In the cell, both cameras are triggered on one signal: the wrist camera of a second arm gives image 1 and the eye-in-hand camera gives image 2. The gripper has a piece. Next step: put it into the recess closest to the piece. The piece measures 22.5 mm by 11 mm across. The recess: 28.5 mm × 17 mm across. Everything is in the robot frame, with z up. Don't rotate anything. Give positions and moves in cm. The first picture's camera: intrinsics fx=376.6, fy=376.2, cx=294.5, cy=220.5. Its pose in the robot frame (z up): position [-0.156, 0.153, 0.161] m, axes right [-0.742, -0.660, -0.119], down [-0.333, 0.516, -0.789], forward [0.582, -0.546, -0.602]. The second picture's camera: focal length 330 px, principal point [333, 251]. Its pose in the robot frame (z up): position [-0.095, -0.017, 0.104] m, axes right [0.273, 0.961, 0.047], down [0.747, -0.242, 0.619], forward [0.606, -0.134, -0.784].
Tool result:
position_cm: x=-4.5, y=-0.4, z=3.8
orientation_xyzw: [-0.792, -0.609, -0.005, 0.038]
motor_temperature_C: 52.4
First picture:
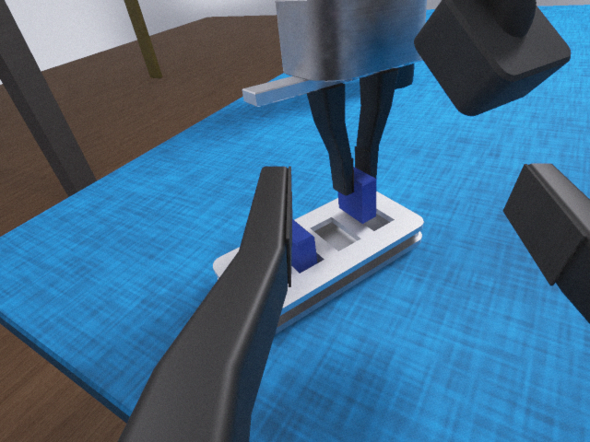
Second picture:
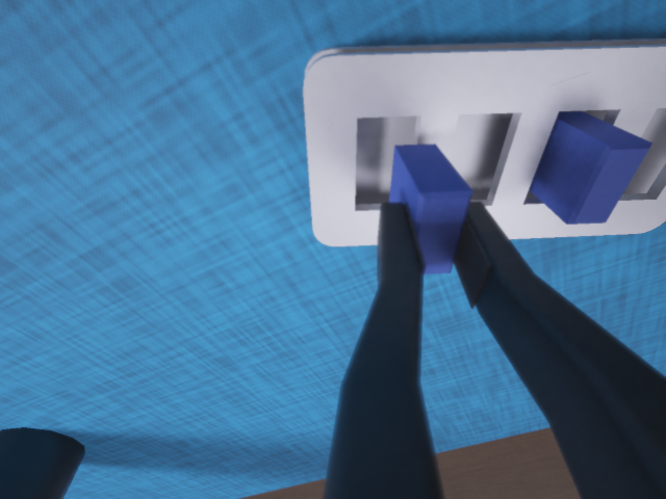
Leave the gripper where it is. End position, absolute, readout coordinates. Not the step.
x=-4.5, y=-0.4, z=3.8
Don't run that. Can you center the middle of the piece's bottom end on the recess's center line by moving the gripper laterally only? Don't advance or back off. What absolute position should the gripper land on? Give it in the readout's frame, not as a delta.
x=-5.0, y=-1.0, z=3.8
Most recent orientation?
[-0.792, -0.609, -0.005, 0.038]
